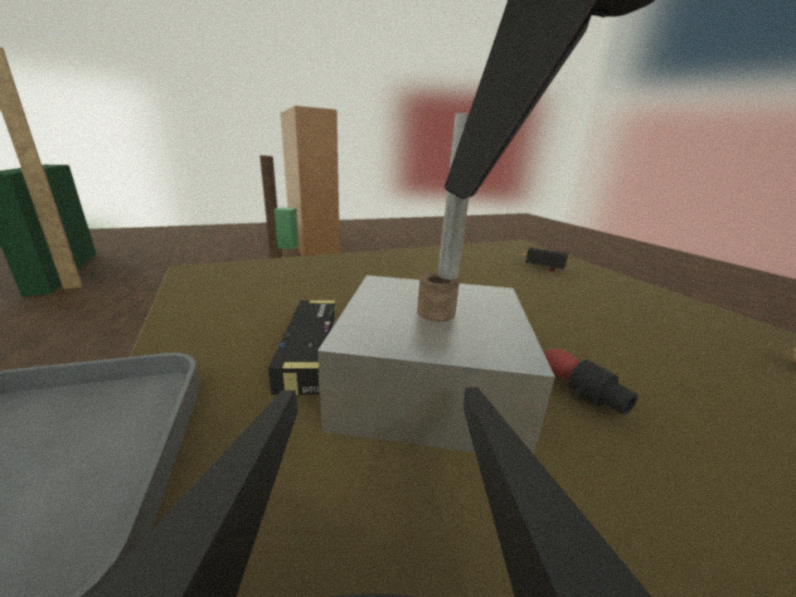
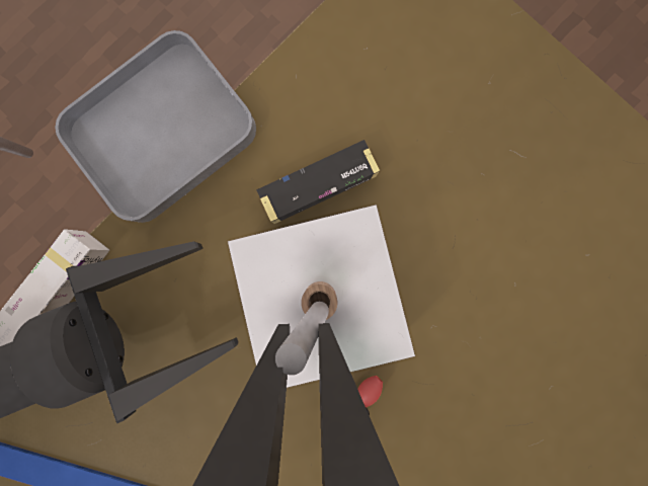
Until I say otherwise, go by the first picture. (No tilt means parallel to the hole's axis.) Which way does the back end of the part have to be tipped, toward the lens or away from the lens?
Away from the lens
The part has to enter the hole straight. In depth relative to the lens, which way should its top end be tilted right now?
Away from the lens
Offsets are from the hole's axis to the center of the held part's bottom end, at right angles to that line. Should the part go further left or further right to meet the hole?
left
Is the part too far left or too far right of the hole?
right
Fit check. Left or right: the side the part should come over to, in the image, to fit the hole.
Left
